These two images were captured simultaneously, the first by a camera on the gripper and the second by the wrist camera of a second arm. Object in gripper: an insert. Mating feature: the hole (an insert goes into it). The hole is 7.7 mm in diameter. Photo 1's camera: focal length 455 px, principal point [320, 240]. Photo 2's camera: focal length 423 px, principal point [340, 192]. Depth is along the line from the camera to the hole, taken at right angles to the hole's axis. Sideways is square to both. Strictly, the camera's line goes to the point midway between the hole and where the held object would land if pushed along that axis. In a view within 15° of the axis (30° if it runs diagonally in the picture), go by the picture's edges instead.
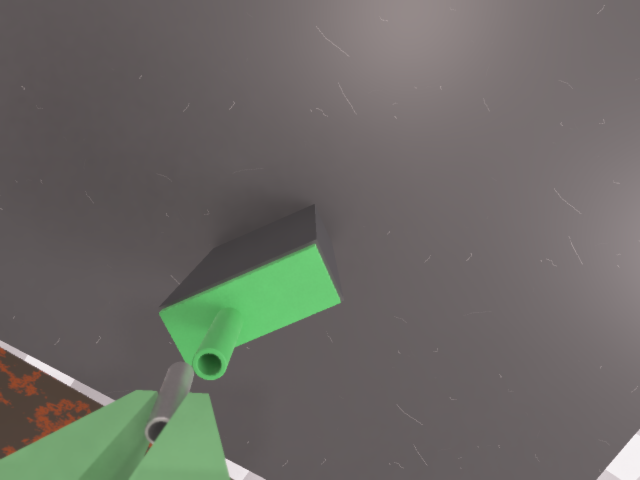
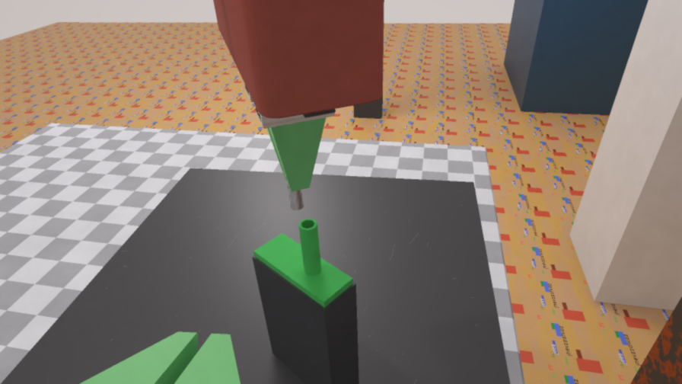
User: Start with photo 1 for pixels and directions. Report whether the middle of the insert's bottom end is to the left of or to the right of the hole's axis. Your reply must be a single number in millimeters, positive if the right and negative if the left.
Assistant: -6.3
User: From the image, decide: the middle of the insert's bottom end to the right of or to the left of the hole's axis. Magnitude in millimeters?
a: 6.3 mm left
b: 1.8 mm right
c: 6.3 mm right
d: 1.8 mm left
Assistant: a
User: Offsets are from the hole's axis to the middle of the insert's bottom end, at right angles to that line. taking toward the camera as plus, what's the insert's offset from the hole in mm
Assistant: +3.6 mm
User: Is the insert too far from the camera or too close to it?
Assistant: Too close to the camera, by 3.6 mm.
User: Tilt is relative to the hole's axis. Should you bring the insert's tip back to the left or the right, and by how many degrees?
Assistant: The right, 6°
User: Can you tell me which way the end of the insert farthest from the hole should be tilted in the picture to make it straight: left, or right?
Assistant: Left
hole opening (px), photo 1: [209, 364]
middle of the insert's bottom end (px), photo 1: [180, 373]
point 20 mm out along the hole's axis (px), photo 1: [193, 399]
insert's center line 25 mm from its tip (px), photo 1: [162, 428]
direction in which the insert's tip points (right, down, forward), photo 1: [-0.13, -0.21, 0.97]
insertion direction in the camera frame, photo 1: [-0.02, -0.21, 0.98]
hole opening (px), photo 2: [307, 223]
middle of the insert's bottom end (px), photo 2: [297, 206]
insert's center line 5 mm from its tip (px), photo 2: [296, 199]
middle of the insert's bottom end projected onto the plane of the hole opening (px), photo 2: [300, 230]
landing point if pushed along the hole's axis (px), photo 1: [195, 347]
